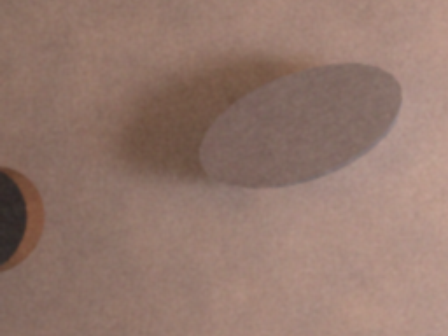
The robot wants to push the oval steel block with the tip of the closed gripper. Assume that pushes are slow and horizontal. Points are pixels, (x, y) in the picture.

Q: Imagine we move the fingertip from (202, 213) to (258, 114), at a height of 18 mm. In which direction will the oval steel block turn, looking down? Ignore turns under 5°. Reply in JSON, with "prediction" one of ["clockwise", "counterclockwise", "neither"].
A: {"prediction": "clockwise"}
